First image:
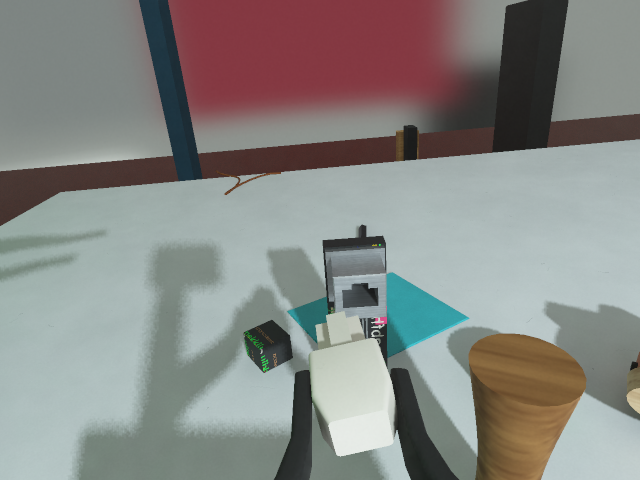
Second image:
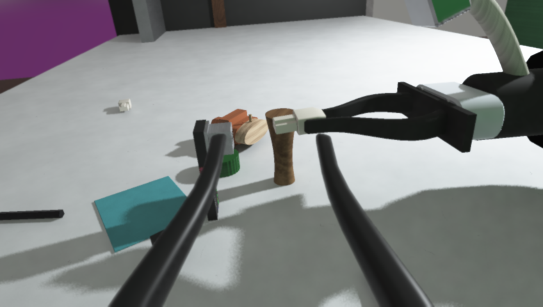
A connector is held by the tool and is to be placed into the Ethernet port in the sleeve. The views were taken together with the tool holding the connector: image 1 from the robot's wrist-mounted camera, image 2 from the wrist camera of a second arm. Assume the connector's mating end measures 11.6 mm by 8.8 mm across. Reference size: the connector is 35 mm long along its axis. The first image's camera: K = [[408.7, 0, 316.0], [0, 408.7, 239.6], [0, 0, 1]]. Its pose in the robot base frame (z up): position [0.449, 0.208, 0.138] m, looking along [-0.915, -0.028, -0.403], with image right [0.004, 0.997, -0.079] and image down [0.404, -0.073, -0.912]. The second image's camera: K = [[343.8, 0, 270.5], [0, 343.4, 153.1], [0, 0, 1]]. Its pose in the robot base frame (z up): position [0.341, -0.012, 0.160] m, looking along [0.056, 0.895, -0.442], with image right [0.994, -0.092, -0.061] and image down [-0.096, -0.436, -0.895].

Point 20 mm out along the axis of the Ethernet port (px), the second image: (260, 135)
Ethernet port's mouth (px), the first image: (360, 298)

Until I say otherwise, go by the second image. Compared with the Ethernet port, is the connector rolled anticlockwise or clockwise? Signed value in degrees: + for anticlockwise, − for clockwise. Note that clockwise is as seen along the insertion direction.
8

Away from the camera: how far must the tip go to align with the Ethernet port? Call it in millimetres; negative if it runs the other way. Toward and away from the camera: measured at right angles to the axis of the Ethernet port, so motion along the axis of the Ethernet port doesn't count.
11.4

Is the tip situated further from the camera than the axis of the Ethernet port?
No
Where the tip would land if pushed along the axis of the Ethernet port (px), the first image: (334, 275)
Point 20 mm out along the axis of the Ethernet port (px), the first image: (367, 333)
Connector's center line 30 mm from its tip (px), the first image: (357, 413)
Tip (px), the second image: (274, 126)

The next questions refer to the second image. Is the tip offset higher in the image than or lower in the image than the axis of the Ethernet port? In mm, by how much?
Higher, 5.4 mm

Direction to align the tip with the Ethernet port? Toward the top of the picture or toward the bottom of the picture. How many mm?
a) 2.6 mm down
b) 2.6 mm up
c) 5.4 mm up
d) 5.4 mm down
d
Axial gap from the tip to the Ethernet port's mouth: 30.0 mm

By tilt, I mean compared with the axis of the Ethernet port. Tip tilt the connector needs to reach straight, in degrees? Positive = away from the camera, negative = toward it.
+3°

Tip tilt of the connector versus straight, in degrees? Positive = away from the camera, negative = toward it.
-3°
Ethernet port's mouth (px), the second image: (232, 137)
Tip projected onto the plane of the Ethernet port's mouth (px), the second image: (231, 130)
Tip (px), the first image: (339, 329)

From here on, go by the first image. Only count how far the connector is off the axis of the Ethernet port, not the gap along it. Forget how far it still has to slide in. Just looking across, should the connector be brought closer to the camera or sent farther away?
farther away

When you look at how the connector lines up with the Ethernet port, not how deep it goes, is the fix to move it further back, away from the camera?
Yes
